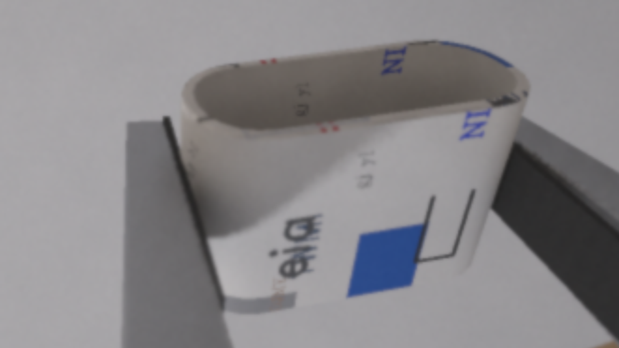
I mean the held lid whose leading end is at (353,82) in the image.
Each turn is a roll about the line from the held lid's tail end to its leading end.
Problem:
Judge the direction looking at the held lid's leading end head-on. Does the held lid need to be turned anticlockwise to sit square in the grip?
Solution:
no

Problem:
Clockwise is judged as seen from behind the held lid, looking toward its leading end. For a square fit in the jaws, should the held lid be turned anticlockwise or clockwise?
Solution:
anticlockwise

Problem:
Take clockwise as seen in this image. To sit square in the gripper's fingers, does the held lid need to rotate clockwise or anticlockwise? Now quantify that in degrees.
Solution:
clockwise, 7 degrees

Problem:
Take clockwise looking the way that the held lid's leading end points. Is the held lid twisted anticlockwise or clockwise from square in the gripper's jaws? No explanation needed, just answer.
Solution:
clockwise
